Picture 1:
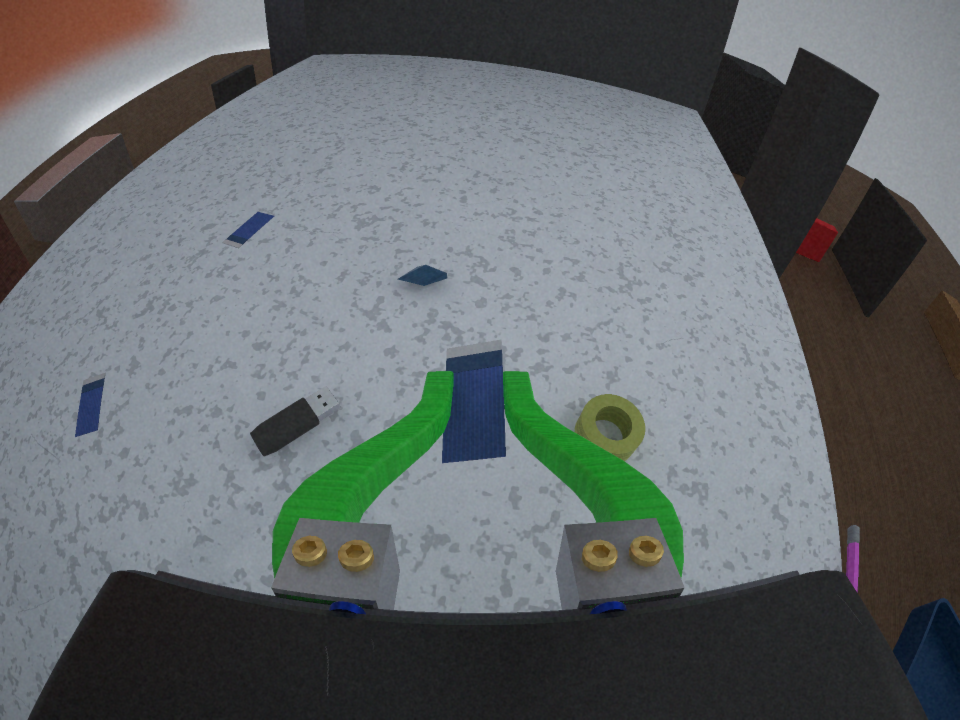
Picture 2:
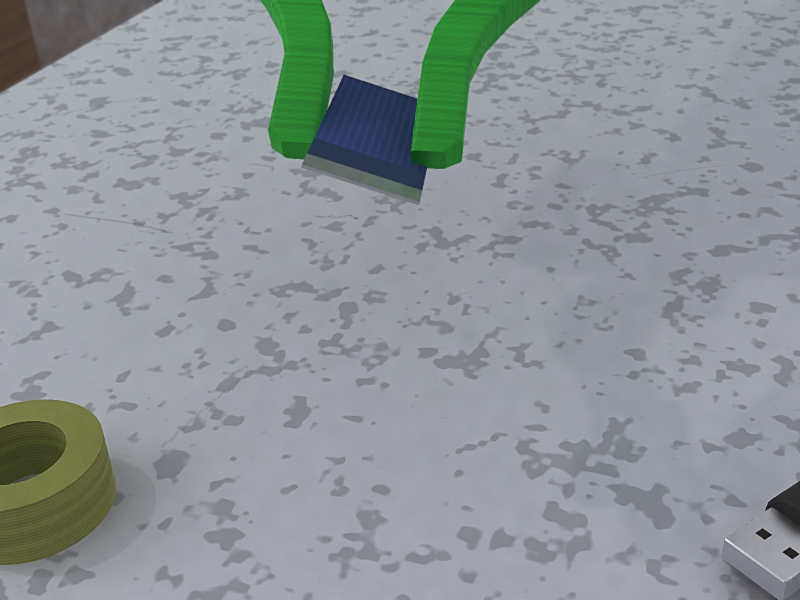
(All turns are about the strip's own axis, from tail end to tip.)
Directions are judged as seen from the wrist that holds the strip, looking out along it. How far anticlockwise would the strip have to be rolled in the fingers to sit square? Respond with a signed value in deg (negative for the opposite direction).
-15.2
